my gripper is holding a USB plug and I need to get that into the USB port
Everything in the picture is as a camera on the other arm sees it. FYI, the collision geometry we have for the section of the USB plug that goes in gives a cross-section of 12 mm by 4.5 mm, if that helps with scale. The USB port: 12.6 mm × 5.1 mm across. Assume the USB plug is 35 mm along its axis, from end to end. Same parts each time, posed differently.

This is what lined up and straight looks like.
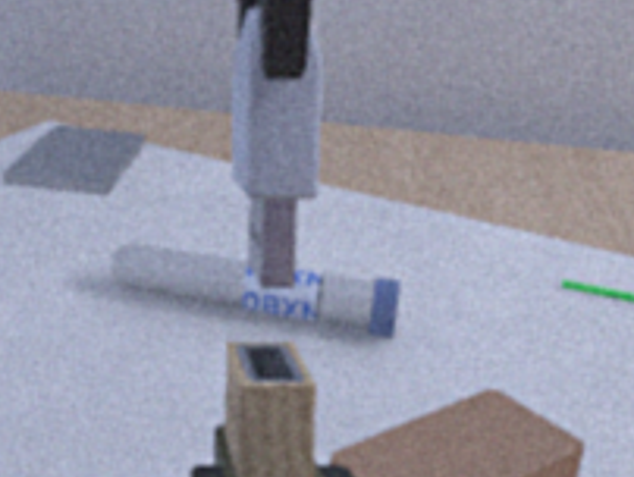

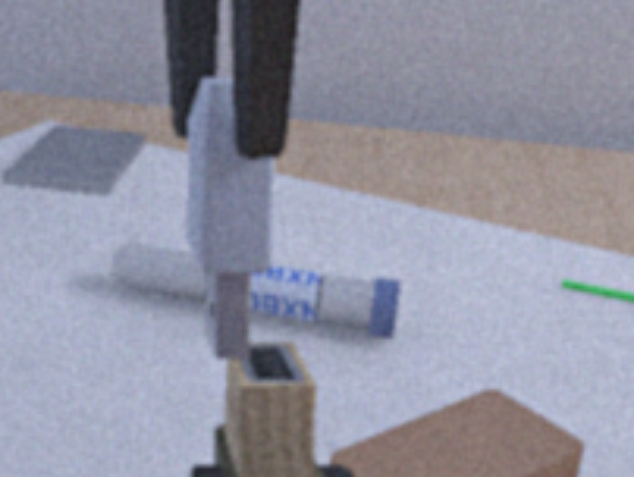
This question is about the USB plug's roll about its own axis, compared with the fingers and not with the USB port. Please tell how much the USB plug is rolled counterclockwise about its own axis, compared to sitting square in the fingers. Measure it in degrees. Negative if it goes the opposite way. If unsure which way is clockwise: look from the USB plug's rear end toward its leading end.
-15
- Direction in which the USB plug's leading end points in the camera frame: [0.00, 0.99, 0.14]

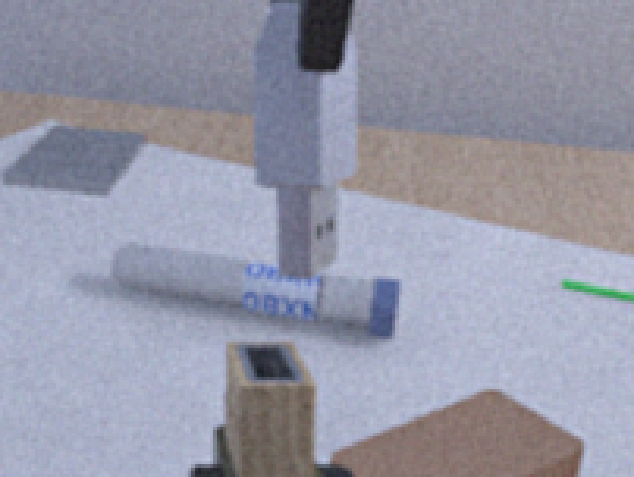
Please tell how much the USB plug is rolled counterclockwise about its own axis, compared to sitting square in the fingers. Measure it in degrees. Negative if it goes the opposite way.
-29
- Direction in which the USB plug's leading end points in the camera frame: [0.03, 0.99, 0.11]

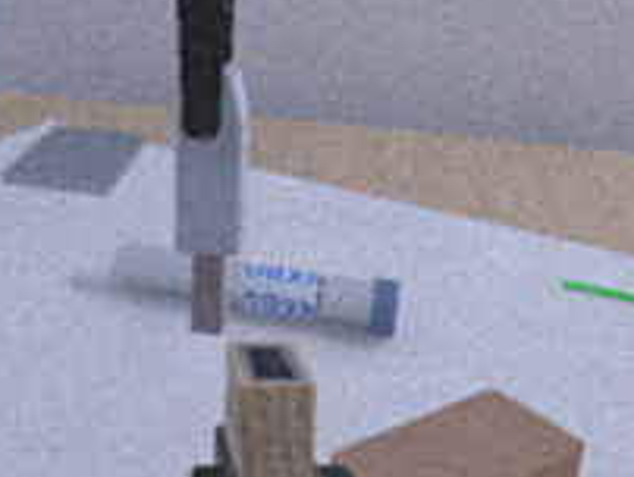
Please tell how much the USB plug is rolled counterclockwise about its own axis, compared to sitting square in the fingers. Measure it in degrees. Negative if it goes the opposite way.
0
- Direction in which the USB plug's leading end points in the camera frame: [0.00, 0.98, 0.21]

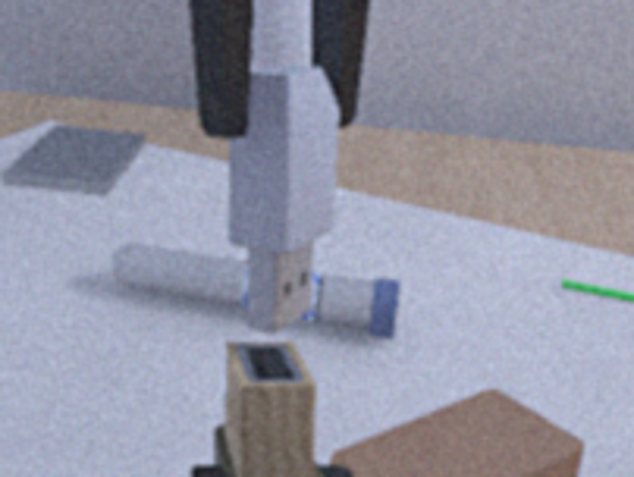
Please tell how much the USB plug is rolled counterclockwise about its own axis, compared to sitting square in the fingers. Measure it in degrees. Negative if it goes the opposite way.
17
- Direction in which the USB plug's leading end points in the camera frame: [0.00, 0.98, 0.18]
